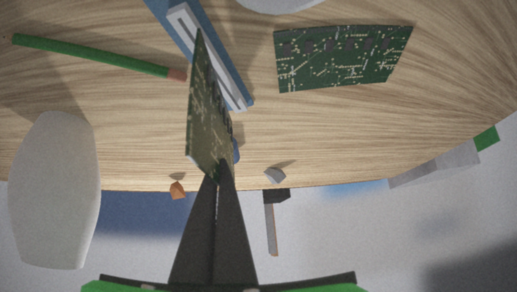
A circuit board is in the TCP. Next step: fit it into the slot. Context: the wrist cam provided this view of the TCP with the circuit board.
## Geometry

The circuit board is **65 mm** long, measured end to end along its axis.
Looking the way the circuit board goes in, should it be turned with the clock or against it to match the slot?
Against it
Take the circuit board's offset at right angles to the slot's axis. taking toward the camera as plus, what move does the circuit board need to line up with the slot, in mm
+3.2 mm
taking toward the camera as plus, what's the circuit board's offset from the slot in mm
-3.2 mm
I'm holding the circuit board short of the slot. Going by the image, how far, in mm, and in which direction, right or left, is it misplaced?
1.8 mm, right
